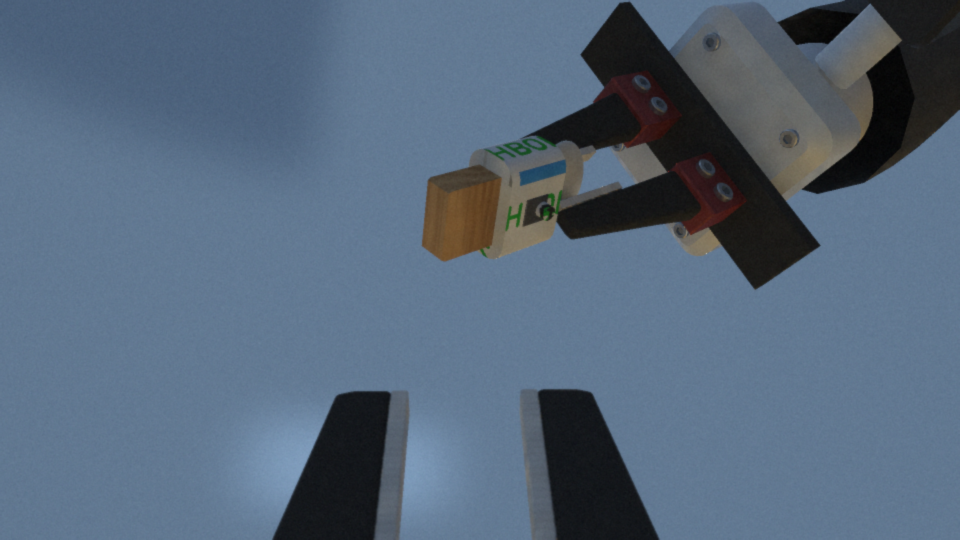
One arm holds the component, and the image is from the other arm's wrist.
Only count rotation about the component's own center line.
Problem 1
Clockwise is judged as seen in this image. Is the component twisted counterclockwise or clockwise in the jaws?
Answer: counterclockwise

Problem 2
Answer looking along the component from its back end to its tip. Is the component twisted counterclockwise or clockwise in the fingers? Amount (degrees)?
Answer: clockwise, 29°

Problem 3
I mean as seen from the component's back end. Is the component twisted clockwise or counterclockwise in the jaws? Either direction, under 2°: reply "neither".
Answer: clockwise
